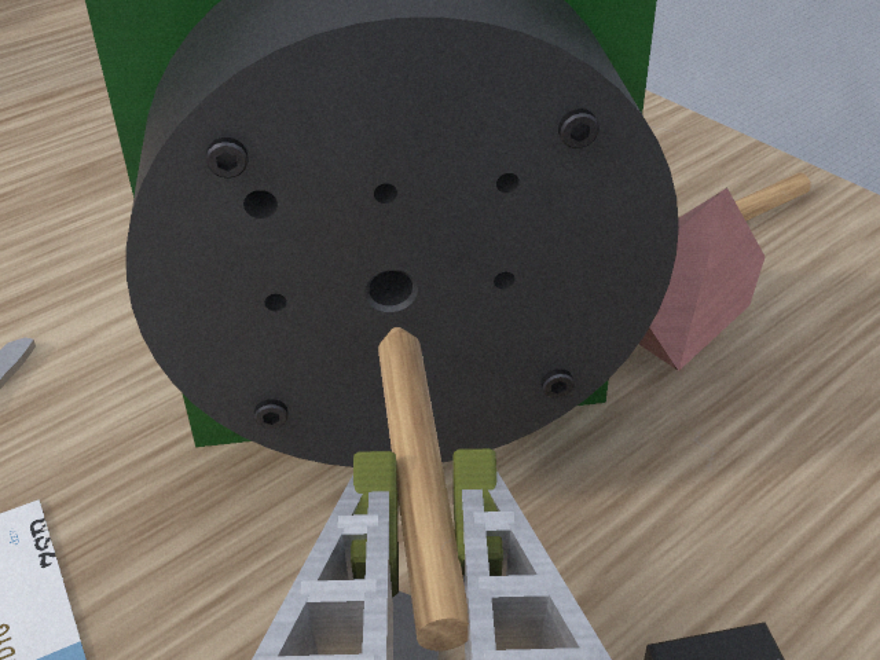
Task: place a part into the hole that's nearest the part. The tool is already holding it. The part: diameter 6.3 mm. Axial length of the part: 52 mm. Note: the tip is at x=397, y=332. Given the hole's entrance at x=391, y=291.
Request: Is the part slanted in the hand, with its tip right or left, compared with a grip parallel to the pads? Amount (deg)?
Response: 6 deg left
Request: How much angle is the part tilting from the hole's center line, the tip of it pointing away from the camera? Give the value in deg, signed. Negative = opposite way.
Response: 0
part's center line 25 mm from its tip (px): x=416, y=454
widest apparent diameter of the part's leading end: 14 px
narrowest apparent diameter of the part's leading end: 11 px
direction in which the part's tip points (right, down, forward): [-0.13, -0.64, 0.76]
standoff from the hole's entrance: 10.0 mm
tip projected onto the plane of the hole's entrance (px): x=390, y=291
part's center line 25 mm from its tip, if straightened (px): x=416, y=454
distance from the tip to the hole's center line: 0.2 mm
